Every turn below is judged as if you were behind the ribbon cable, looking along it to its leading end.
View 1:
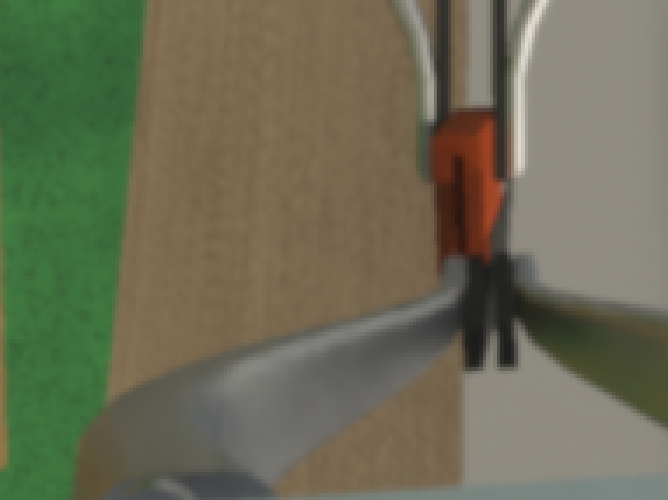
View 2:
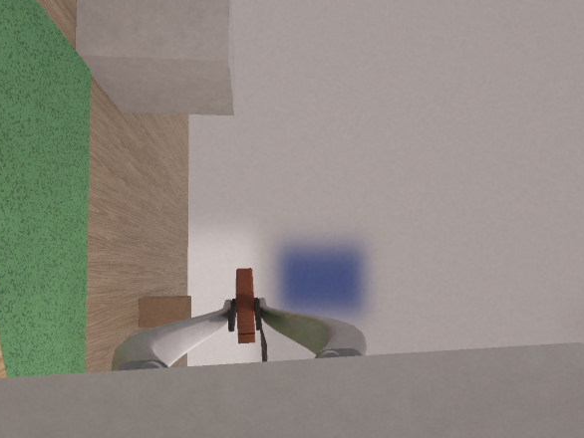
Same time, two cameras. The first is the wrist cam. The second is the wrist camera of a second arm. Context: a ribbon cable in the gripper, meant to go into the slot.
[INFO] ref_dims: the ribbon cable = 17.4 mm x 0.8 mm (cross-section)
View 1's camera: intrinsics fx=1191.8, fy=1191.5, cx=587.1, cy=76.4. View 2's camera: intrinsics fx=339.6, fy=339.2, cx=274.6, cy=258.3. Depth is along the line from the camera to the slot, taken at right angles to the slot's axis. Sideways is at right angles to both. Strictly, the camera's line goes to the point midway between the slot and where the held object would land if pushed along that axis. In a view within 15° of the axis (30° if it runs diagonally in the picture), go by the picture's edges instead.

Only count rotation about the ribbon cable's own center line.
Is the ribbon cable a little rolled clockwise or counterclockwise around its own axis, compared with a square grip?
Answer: clockwise
